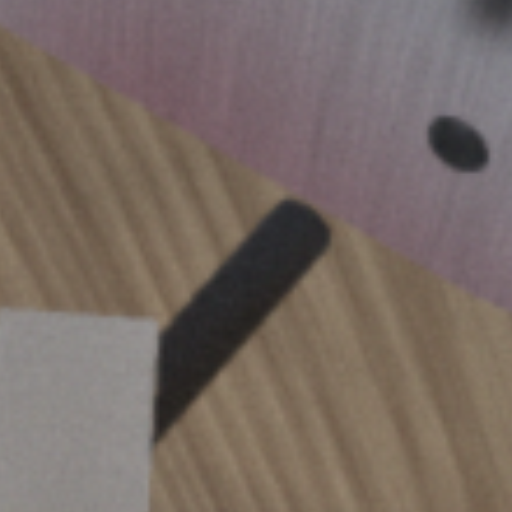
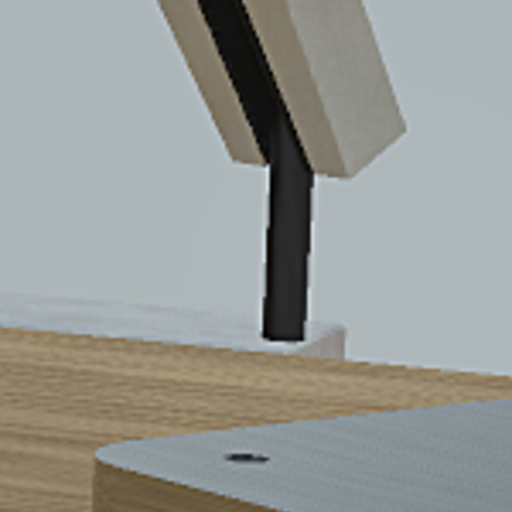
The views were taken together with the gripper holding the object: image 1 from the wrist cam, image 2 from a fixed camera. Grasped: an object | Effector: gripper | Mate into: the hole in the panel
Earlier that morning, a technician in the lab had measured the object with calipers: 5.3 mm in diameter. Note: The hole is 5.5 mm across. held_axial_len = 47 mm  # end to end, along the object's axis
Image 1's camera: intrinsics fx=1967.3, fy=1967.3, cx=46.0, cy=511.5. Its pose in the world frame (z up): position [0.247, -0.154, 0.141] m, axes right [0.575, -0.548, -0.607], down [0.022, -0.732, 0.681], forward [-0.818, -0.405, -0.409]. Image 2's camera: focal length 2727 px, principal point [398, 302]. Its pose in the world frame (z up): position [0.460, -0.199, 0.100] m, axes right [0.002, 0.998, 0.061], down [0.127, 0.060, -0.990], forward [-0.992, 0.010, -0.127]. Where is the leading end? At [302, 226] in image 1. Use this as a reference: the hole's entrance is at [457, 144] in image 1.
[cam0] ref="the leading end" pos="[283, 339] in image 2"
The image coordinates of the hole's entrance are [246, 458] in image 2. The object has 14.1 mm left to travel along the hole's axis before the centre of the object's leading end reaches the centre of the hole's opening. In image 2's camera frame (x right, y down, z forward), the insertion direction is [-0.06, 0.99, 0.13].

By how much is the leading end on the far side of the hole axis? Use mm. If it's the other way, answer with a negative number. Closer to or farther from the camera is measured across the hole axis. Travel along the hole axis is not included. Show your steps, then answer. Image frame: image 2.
Image 2: leading end at [283, 339], hole at [246, 458]
Image 1: leading end at [302, 226], hole at [457, 144]
Let g be the gap along the axis, d the offset away from image 2's camera, and s the offset to the right in image 2
s ≈ 3.7 mm
In image 2 it looks 14.5 mm out along the axis: 0.98 g + 0.19 d = 14.5
In image 1 it looks -4.9 mm across the axis (right is positive): -0.45 d - 0.89 s = -4.9
Solving: g = 14.1 mm, d = 3.6 mm
Final answer: 3.6
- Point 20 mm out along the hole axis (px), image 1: [316, 308]
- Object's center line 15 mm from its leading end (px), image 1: [187, 355]
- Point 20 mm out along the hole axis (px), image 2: [255, 292]
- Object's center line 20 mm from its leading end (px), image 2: [291, 172]
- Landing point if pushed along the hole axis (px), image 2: [277, 454]
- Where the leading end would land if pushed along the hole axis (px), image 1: [401, 115]
